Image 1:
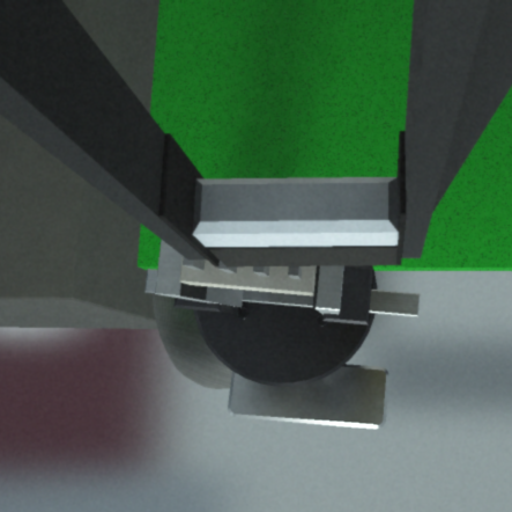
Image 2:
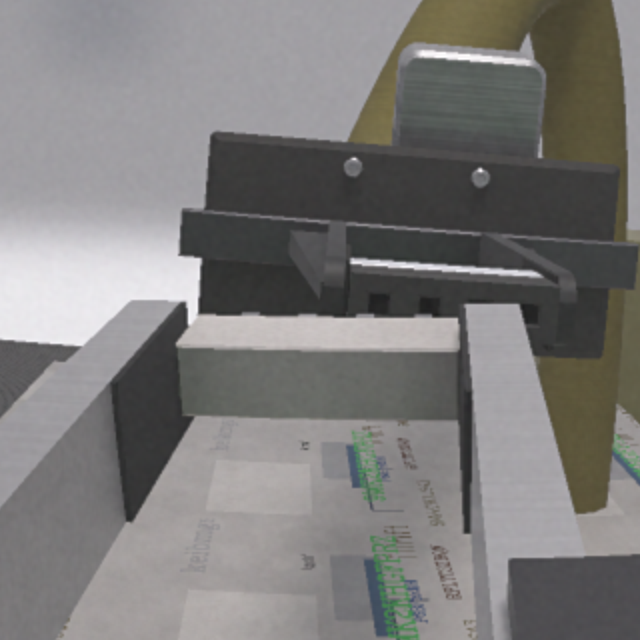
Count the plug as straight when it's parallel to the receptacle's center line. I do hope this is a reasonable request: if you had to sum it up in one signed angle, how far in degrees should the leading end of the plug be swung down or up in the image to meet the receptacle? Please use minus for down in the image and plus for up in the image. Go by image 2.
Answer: -8°
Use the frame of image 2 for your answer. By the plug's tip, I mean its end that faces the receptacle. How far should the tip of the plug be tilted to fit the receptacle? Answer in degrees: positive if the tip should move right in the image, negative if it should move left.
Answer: -5°
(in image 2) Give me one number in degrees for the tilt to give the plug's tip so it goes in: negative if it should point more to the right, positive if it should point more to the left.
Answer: +5°
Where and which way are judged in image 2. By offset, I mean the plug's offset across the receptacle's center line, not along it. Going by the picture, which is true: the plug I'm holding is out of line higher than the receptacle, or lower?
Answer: higher
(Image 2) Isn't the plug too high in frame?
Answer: Yes
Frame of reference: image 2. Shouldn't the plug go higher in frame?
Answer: No
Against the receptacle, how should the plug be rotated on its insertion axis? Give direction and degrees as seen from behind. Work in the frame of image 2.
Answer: Clockwise 5°
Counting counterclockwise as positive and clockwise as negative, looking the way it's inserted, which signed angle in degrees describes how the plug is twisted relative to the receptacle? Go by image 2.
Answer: 5°
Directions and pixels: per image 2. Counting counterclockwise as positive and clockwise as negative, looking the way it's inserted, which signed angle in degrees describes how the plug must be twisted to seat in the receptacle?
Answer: -5°
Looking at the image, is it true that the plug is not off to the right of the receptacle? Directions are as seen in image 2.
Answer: Yes
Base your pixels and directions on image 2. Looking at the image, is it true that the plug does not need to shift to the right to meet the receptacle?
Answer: No
